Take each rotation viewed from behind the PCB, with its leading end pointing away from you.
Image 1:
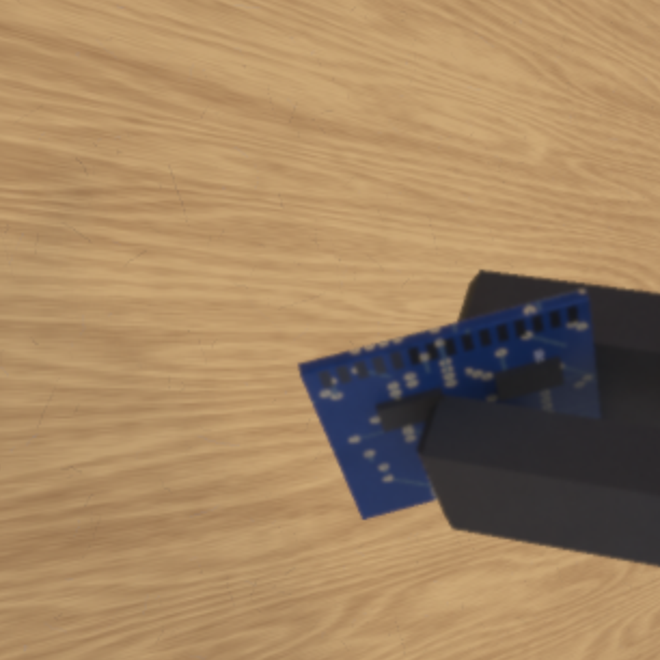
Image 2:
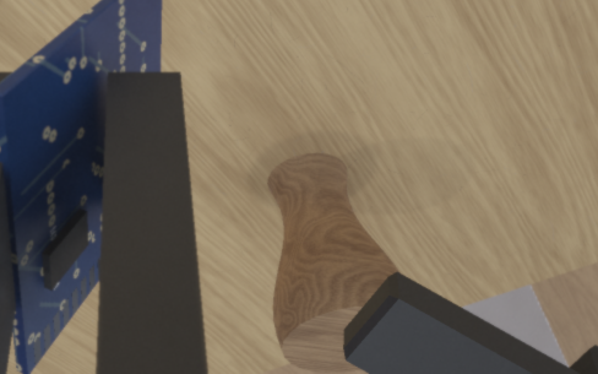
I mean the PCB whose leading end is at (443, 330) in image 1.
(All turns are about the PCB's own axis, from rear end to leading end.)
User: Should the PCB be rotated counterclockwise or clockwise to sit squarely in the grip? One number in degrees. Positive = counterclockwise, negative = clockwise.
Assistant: 28
